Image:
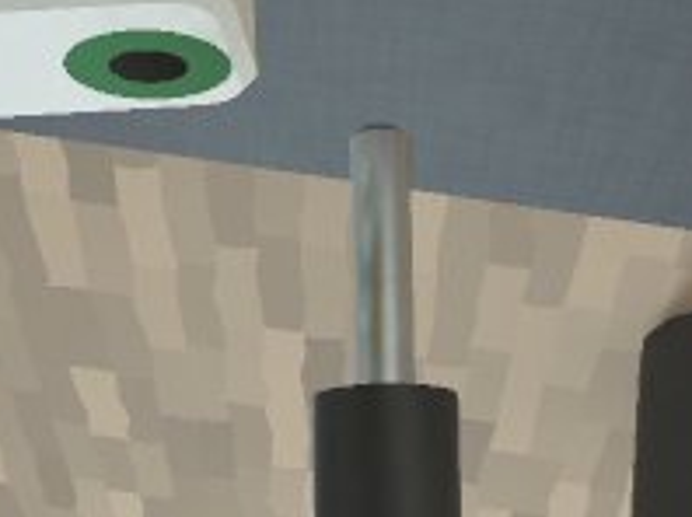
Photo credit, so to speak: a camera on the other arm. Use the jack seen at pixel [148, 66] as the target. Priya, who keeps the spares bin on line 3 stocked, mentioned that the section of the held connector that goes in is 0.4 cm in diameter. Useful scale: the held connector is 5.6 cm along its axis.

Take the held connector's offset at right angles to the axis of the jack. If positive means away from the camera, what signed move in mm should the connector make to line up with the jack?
-11 mm
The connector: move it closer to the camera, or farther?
Closer
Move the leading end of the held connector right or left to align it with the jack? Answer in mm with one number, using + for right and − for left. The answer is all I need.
-14
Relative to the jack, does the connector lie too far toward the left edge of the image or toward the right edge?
It lies too far toward the right edge.
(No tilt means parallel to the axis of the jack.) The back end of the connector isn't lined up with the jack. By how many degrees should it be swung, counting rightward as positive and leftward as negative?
+2°
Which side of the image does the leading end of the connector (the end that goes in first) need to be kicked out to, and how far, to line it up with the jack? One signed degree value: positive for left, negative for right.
2°
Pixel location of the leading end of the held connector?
(379, 131)
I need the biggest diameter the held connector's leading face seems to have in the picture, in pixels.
42 px
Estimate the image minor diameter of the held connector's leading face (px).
15 px
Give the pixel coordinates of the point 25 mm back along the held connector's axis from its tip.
(387, 502)
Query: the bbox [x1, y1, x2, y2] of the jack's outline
[108, 49, 188, 82]
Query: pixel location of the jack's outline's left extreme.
(108, 66)
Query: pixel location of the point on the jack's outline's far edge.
(152, 82)
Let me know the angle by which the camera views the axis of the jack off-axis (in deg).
67°
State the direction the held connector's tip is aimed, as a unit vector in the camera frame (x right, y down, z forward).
[-0.02, -1.00, 0.09]
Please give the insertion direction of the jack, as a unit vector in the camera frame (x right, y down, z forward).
[-0.05, -0.99, 0.09]
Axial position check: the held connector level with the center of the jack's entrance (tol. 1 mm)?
Yes
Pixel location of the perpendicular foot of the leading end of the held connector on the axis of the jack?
(148, 68)
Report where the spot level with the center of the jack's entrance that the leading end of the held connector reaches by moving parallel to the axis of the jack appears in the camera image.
(379, 129)
